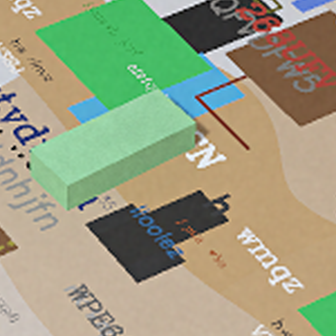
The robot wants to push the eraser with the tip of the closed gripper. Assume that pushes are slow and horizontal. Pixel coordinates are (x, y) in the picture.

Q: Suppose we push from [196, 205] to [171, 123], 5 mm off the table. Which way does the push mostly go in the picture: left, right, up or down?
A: up

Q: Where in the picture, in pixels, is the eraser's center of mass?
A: [113, 148]

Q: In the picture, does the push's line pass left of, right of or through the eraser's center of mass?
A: Right of it

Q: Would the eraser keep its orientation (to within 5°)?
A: No
